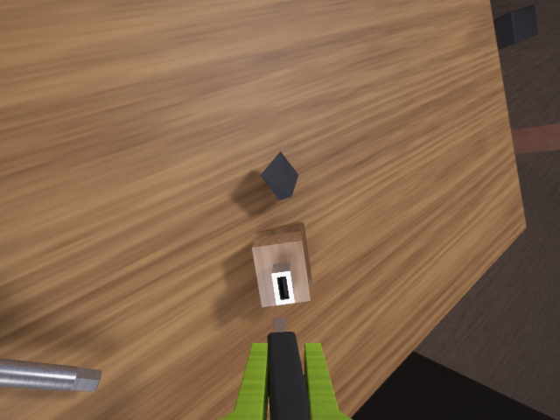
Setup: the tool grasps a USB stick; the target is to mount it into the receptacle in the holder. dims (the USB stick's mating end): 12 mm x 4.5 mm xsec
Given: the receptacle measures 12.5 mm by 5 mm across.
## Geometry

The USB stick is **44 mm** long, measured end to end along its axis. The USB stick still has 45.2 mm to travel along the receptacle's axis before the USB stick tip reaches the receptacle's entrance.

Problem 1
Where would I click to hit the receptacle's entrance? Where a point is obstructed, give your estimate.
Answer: (283, 288)
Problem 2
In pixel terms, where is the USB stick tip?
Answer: (278, 331)
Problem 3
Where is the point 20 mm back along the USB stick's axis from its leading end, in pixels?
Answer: (283, 372)
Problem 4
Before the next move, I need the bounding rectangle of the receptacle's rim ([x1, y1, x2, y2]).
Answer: [276, 275, 289, 300]
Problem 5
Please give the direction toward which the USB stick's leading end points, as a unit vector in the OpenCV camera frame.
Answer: [-0.10, -0.27, 0.96]
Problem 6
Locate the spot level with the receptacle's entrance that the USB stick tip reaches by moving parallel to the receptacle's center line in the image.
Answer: (282, 284)
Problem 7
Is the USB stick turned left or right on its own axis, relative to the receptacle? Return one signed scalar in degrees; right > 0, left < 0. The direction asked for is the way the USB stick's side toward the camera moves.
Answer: 8.5
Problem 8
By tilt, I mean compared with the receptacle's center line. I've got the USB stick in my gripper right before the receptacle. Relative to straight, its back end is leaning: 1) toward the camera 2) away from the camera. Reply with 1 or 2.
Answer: 2
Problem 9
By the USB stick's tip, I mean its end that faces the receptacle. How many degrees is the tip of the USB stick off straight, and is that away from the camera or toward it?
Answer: 6.7°, toward the camera
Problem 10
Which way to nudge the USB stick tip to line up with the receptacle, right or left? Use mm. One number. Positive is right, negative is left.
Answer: 0.6
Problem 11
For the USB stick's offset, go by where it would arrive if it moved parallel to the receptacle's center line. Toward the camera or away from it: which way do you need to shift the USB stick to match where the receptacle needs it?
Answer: Away
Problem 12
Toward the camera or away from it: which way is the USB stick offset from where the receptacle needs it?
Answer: Toward
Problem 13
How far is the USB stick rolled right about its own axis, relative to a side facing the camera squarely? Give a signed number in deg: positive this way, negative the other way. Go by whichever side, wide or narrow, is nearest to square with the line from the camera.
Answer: 5.9
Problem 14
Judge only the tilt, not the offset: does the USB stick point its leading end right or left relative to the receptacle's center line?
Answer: Left
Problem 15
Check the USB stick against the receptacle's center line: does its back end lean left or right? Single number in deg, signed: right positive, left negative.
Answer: 7.3
